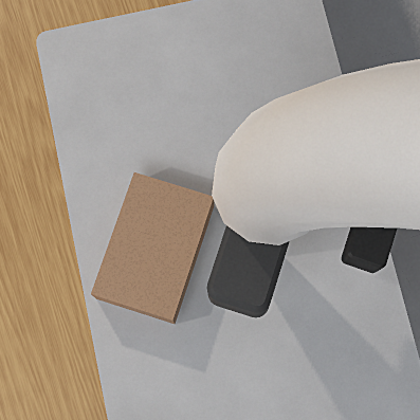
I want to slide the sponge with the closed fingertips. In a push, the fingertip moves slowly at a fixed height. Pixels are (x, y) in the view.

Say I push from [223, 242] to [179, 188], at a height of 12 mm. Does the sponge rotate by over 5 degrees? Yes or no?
Yes
